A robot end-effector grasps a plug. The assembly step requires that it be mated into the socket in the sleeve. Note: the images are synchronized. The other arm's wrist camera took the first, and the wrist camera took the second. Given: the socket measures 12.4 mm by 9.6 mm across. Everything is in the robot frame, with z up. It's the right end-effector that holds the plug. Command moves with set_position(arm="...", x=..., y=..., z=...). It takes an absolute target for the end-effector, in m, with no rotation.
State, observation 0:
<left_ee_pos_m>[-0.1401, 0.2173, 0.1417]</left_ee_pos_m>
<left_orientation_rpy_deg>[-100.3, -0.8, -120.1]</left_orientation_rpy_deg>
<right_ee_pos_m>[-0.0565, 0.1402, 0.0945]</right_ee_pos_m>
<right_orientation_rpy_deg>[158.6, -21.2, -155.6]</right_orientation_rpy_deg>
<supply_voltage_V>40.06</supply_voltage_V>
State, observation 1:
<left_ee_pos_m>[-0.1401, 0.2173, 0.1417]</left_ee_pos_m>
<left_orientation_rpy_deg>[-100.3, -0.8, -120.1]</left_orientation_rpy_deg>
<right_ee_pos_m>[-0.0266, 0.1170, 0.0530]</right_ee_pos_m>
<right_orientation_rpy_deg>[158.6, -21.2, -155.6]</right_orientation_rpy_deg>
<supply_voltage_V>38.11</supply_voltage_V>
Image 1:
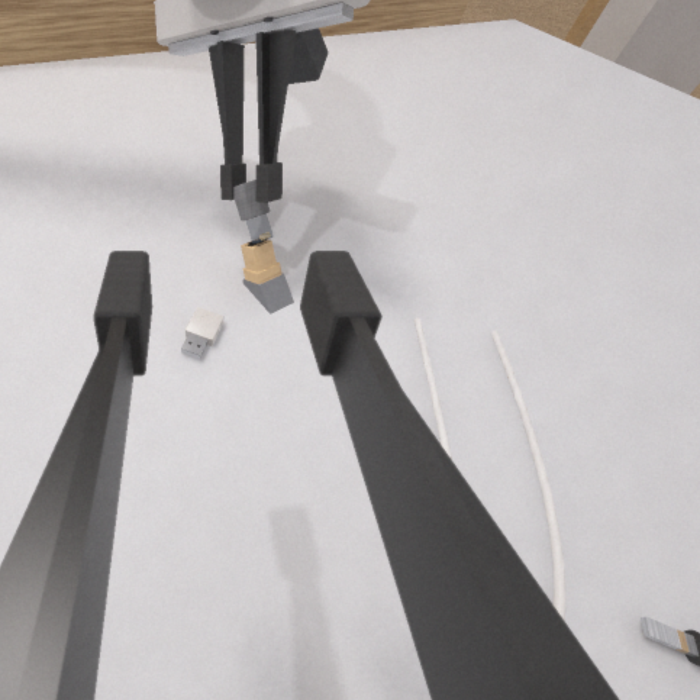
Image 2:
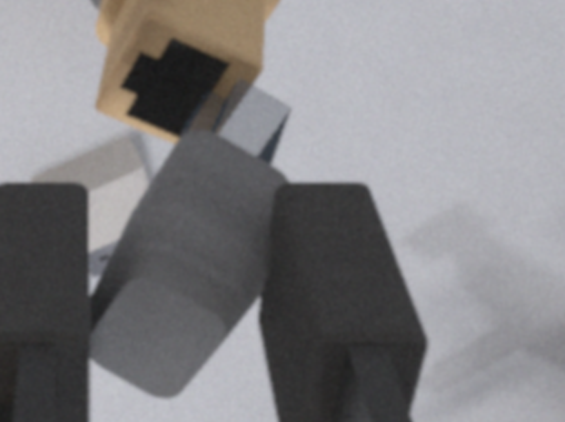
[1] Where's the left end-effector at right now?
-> [-0.1401, 0.2173, 0.1417]
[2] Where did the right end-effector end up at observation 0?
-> [-0.0565, 0.1402, 0.0945]
